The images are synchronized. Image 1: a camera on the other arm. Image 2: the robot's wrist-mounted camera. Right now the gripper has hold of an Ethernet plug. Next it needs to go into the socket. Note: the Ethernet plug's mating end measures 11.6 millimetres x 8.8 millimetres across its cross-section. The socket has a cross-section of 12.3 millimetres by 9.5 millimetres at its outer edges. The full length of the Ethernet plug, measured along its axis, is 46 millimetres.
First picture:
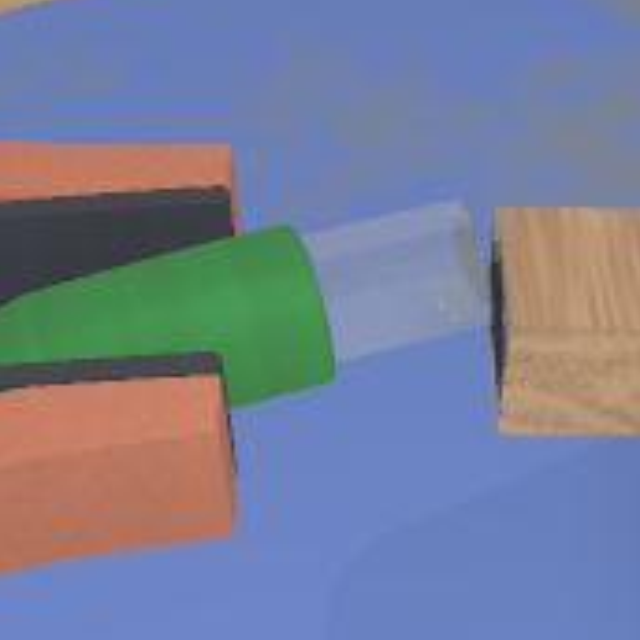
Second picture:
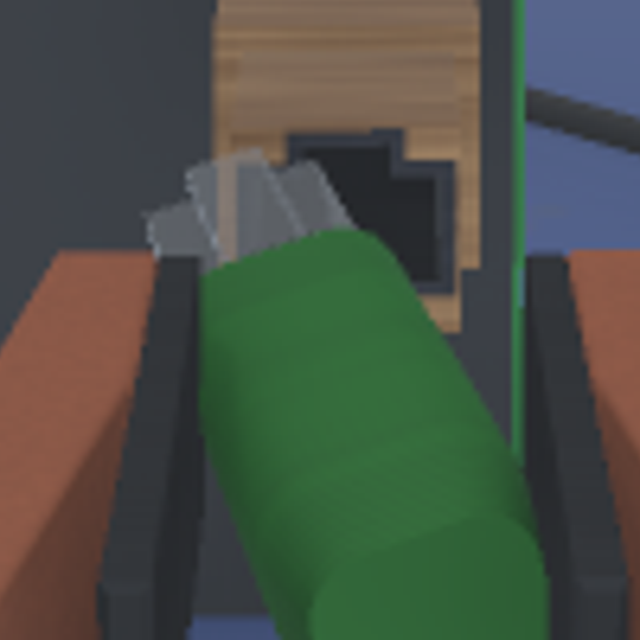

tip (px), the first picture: (472,262)
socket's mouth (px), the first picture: (496,320)
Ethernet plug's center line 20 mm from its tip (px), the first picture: (259,314)
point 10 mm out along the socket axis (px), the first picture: (384,321)
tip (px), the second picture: (241,229)
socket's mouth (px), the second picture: (346,230)
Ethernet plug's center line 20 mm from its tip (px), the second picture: (312,374)
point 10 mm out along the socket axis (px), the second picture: (346,289)
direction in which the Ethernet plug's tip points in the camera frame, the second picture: [-0.26, -0.27, 0.93]
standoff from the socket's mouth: 1.8 mm
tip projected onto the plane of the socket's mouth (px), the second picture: (242,219)
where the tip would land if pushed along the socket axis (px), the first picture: (491,262)
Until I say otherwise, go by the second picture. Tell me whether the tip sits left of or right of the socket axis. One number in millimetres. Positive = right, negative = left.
-6.9
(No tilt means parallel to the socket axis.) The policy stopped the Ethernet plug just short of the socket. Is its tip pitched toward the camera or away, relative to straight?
Its tip is pitched toward the camera.
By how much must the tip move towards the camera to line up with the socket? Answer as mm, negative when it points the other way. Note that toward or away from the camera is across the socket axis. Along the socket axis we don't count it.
-0.3
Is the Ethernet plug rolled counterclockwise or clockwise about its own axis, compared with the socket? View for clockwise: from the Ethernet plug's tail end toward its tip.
counterclockwise
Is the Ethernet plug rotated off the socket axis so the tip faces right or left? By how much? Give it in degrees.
15° left
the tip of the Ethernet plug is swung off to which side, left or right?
left
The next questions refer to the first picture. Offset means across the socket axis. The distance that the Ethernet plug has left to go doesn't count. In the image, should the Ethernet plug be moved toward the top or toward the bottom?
Bottom
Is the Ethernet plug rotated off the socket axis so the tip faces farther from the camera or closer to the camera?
farther
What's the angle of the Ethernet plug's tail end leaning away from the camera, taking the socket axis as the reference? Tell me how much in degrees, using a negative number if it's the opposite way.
-7
